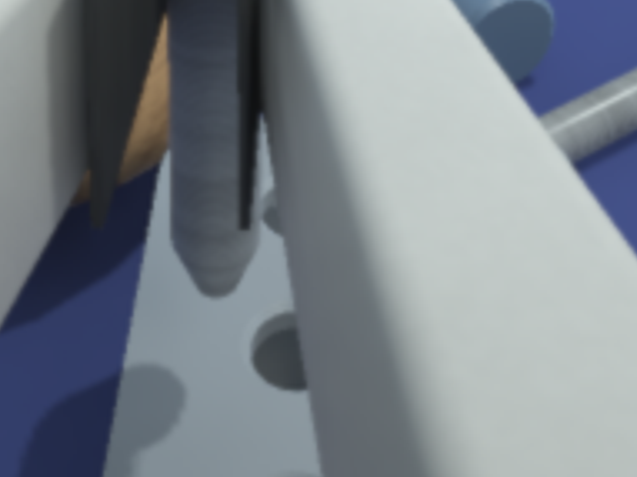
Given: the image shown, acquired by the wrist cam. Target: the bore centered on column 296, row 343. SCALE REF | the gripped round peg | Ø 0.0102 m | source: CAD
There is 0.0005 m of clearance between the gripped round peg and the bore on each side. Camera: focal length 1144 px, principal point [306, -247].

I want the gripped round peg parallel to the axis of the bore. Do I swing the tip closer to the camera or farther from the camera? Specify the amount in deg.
10° farther

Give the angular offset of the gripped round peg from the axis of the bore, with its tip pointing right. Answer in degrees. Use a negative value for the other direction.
-1

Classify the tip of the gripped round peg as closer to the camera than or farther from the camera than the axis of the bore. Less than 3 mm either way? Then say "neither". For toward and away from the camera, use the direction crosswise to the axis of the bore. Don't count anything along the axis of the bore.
neither

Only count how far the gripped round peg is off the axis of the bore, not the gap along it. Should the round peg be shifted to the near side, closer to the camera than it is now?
No

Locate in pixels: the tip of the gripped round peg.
[217, 284]

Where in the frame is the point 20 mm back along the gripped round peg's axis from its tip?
[215, 123]

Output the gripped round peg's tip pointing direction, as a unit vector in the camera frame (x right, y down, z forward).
[-0.01, 0.98, 0.22]

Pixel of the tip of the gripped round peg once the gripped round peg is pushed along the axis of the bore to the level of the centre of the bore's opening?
[220, 362]

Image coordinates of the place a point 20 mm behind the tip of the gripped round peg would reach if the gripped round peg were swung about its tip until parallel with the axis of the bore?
[211, 144]

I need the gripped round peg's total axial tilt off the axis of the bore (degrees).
10
